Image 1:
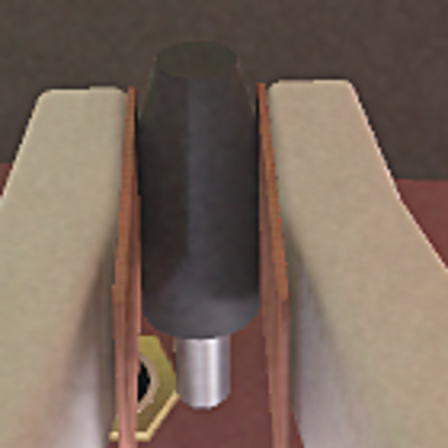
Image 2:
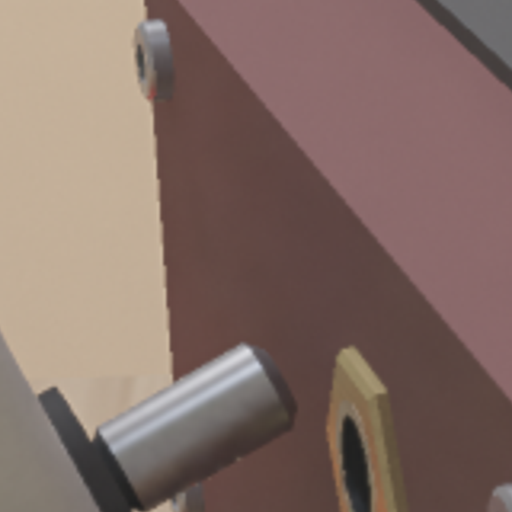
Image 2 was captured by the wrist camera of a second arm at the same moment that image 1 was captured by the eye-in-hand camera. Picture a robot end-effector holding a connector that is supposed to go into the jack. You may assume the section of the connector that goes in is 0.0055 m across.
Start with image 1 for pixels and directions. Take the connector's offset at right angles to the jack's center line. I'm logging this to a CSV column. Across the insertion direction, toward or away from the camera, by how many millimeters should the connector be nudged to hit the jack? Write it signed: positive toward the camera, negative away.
-2.9
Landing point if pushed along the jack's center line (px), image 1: [203, 405]

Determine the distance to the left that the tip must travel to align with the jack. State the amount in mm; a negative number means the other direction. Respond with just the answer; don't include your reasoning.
8.5

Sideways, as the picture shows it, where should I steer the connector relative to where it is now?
Further left
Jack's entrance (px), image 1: [119, 381]

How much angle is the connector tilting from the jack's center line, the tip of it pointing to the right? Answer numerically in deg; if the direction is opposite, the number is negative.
1.7

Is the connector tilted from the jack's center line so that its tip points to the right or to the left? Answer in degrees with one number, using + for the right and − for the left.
1.7
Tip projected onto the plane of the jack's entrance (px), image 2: [312, 374]
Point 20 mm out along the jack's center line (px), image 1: [116, 268]
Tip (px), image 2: [280, 379]
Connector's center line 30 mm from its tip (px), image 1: [197, 132]
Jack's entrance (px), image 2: [356, 471]
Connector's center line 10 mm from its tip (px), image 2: [123, 469]

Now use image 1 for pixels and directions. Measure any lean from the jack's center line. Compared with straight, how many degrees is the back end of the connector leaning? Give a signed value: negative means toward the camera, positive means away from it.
+22.0°
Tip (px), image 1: [203, 395]
